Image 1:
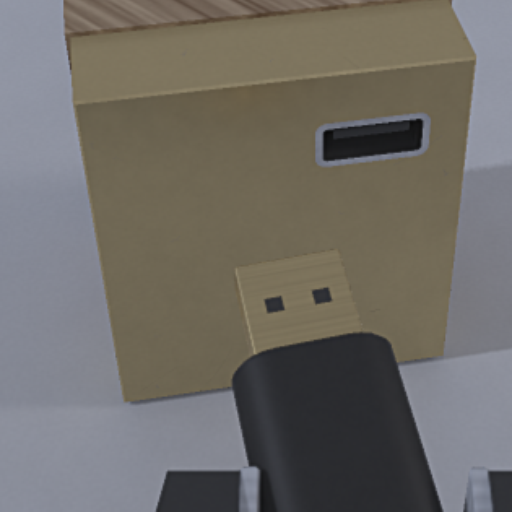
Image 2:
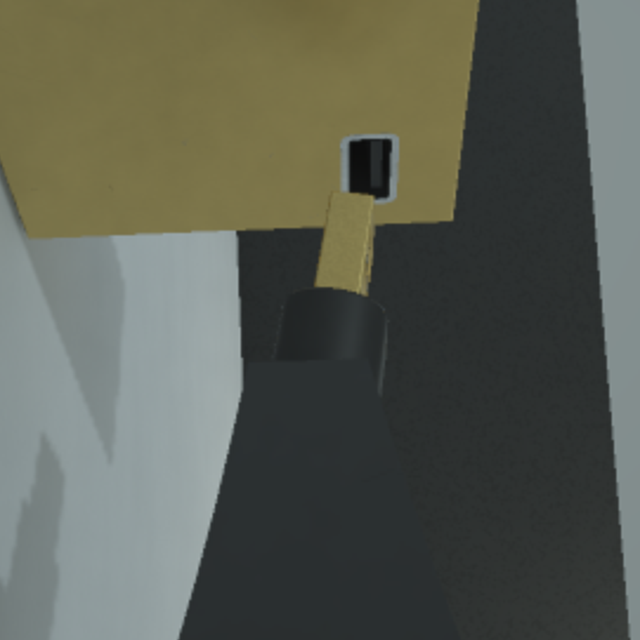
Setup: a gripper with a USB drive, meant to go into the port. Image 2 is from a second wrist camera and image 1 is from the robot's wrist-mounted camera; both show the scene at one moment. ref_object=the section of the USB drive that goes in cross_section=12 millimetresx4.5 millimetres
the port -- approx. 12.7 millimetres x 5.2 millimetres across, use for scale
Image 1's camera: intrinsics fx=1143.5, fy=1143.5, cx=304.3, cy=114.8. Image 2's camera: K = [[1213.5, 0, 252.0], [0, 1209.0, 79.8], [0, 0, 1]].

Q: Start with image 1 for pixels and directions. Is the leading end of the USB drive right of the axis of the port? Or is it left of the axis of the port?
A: Left
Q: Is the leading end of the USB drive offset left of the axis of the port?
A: Yes
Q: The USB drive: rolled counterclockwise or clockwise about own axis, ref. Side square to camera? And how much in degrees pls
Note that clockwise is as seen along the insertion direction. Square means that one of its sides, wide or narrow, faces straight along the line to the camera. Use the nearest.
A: Clockwise, 9°
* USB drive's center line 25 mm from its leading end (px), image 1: (341, 478)
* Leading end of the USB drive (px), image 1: (286, 267)
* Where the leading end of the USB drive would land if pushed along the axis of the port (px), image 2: (343, 101)
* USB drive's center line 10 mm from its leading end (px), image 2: (339, 307)
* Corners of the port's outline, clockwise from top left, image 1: (322, 129), (423, 117), (421, 149), (322, 161)
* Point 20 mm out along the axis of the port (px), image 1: (412, 255)
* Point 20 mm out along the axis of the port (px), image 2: (382, 315)
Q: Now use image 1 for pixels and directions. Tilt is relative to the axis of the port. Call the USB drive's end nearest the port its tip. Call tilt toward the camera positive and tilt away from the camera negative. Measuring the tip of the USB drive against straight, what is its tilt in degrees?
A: +12°
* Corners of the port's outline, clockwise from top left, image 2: (348, 139), (392, 137), (389, 198), (348, 200)
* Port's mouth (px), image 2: (369, 170)
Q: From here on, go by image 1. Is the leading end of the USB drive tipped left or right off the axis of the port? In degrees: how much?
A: Left, 1°
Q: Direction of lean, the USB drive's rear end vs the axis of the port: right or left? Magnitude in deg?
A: Right, 1°
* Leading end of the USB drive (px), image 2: (352, 221)
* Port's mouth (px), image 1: (372, 139)
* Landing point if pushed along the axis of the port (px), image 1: (264, 172)
